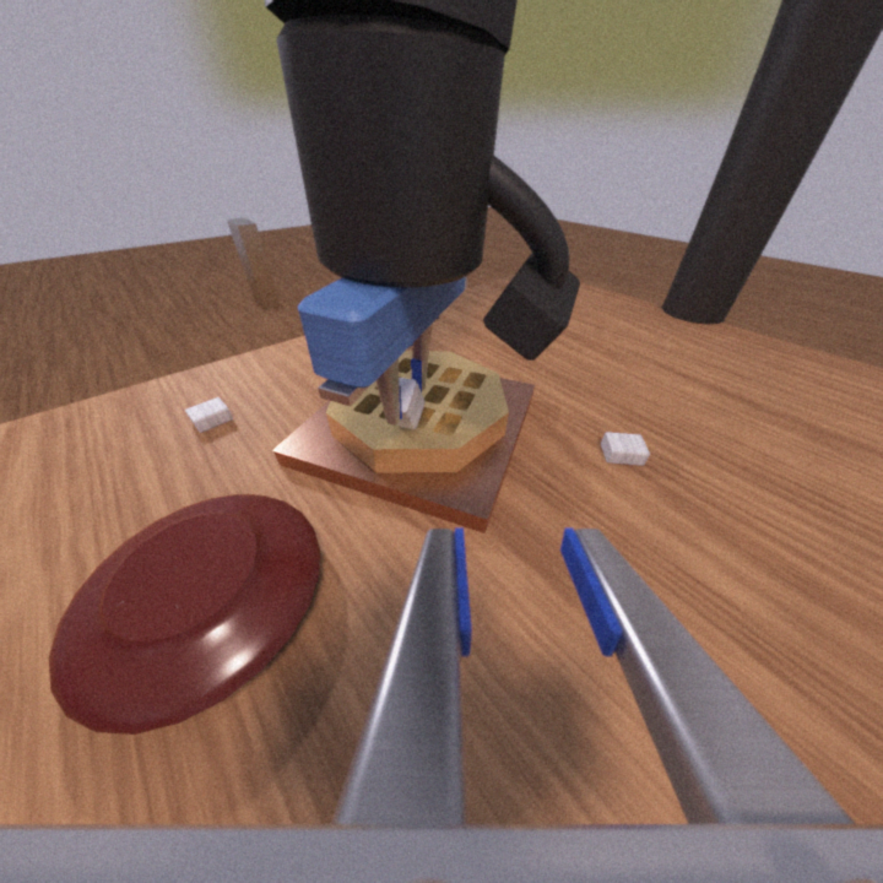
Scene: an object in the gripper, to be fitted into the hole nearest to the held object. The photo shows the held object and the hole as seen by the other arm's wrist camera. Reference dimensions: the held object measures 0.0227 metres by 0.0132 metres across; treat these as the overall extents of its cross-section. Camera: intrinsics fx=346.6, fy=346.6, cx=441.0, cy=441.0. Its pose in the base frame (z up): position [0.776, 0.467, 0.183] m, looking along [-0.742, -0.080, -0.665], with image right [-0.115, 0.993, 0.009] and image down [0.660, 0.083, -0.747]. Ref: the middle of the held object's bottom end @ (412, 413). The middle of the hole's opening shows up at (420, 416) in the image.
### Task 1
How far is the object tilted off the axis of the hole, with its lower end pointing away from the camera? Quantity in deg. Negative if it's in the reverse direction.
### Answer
25

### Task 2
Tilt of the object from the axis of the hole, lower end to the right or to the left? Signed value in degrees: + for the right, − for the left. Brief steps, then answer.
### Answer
Lower end at (412, 413)
20 mm back along its center line: (404, 399)
If it were straight, that would be at (410, 388)
The difference has a component of 6.5 px to the left
At about 1.6 px/mm, that's 6.5 / 1.6 = 4.1 mm
Its rear end leans asin(4.1 / 20) = 12° that way, so its lower end points to the right
Answer: 12

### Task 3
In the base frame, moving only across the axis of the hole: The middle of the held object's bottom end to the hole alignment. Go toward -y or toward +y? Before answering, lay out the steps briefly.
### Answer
Move to the right ≈ 5.8 mm, along [-0.20, 0.98, 0.00]
Move further from the camera ≈ 3.4 mm, along [-0.98, -0.20, 0.00]
y: 5.8 × 0.98 + 3.4 × -0.2 = 5.0 mm
Answer: +y

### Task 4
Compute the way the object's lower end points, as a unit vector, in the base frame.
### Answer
[-0.45, 0.12, -0.88]

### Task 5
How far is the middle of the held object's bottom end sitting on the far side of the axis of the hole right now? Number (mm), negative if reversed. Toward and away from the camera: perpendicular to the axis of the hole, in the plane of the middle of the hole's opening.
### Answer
-3.4

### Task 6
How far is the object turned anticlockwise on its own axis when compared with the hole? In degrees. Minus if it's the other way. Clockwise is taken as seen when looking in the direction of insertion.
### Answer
3

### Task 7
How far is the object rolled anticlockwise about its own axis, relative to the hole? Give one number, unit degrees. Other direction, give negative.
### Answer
3

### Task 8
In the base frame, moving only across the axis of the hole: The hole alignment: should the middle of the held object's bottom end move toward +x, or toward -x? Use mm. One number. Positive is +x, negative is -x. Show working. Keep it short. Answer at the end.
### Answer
Move to the right ≈ 5.8 mm, along [-0.20, 0.98, 0.00]
Move further from the camera ≈ 3.4 mm, along [-0.98, -0.20, 0.00]
x: 5.8 × -0.2 + 3.4 × -0.98 = -4.5 mm
Answer: -4.5

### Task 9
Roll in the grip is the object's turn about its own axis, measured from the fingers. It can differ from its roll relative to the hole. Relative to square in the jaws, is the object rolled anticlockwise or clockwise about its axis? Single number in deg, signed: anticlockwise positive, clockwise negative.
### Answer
3

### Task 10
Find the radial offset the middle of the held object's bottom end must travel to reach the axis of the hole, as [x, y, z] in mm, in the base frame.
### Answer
[-4.4, 5.0, 0.0]

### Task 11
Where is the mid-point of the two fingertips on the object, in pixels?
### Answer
(407, 404)

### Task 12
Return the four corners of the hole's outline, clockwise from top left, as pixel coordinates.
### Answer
(418, 405), (436, 409), (423, 429), (403, 424)

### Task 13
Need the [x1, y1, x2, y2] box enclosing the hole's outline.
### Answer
[403, 405, 436, 429]

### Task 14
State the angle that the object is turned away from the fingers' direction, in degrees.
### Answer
27°

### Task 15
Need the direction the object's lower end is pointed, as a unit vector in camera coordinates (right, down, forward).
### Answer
[0.16, 0.37, 0.91]

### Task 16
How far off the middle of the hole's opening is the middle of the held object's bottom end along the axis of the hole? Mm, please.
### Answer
5.7 mm

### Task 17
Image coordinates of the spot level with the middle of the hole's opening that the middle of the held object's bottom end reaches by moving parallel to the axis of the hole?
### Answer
(412, 420)
